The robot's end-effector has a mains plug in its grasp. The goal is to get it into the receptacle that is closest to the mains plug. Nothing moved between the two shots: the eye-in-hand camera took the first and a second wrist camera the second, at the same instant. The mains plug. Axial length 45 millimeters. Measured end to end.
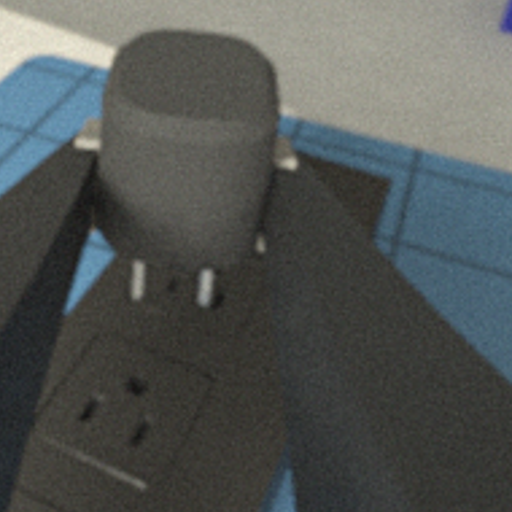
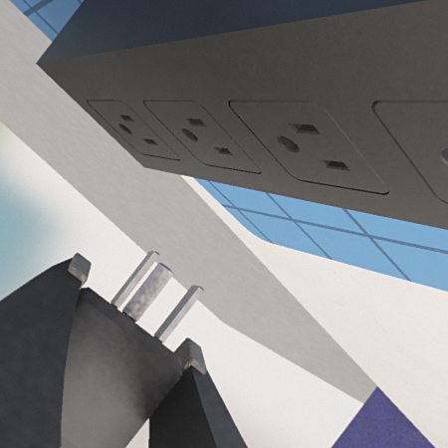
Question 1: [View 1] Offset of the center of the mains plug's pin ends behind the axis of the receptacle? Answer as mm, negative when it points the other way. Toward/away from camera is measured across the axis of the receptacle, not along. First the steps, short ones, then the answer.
View 1: tip at (172, 273), receptacle at (125, 403)
View 2: tip at (172, 268), receptacle at (304, 145)
Let g be the gap along the axis, d the offset away from view 1's camera, and s the offset to the right in view 1
s ≈ 7.5 mm
In view 1 it looks 25.0 mm out along the axis: 0.62 g + 0.79 d - 0.02 s = 25.0
In view 2 it looks 38.0 mm out along the axis: 0.93 g + 0.36 d - 0.08 s = 38.0
Solving: g = 41.9 mm, d = -1.1 mm
So: -1.1

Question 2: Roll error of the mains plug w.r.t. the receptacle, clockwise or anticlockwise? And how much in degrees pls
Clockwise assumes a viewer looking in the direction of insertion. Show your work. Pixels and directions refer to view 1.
Across its tip, its midline runs from (136, 269) to (208, 277)
Matched to the receptacle, that would run from (140, 261) to (205, 285)
So it's rolled about 21° anticlockwise
So: Anticlockwise, 21°

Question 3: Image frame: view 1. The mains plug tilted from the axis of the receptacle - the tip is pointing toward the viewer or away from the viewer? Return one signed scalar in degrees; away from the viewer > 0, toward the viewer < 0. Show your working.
Tip at (172, 273)
30 mm back along its center line: (186, 146)
If it were straight, that would be at (185, 149)
The difference has a component of 3.1 px away from the viewer
At about 3.18 px/mm, that's 3.1 / 3.18 = 1.0 mm
Its back end leans asin(1.0 / 30) = 2° that way, so its tip points toward the viewer
So: -2

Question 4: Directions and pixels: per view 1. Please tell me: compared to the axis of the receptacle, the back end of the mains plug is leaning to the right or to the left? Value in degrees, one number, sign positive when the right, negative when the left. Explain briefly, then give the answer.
Tip at (172, 273)
30 mm back along its center line: (186, 146)
If it were straight, that would be at (185, 149)
The difference has a component of 0.6 px to the right
At about 5.62 px/mm, that's 0.6 / 5.62 = 0.1 mm
Its back end leans asin(0.1 / 30) = 0° that way
So: 0
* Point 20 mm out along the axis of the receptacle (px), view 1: (129, 342)
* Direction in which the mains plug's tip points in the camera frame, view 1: [-0.06, 0.85, 0.53]
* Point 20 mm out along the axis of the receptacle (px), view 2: (253, 213)
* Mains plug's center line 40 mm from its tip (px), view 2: (67, 404)
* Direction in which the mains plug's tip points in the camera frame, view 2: [0.61, -0.79, -0.03]
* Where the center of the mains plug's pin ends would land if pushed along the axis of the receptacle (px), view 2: (281, 125)
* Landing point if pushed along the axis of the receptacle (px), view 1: (158, 409)
